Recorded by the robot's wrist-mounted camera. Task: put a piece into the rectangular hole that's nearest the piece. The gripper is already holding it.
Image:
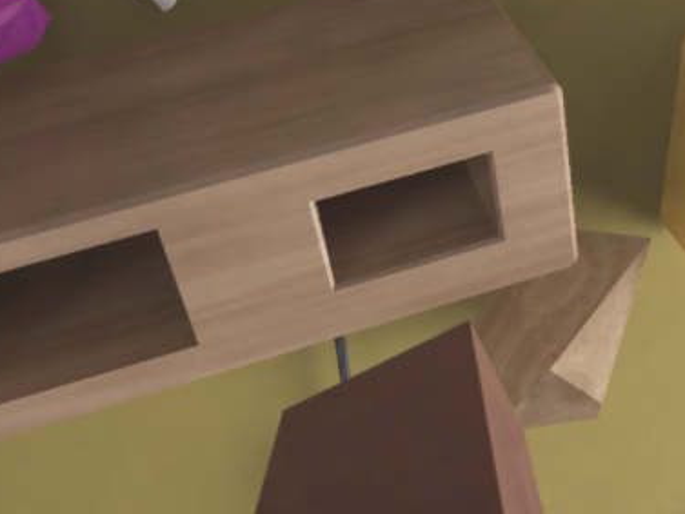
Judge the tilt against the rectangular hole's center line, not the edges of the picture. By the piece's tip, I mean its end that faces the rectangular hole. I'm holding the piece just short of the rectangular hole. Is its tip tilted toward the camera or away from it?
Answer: Away from the camera.
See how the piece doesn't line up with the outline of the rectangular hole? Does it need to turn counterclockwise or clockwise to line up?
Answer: clockwise
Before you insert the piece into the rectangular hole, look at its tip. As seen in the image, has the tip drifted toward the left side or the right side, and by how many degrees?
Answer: The right side, 6.6 degrees
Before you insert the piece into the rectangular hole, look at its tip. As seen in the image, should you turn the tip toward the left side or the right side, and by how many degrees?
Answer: The left side, 6.6 degrees
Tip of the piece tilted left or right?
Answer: Right
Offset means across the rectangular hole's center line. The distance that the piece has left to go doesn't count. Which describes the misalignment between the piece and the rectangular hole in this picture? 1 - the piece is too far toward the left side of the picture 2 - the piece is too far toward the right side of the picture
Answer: 1
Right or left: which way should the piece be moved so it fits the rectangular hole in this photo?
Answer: right
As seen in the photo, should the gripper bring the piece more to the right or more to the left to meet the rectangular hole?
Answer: It should bring it more to the right.
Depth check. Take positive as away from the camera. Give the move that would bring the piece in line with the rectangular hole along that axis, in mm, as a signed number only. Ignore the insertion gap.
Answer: +4.1
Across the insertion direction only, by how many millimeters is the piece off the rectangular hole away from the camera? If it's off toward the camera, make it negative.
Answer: -4.1 mm
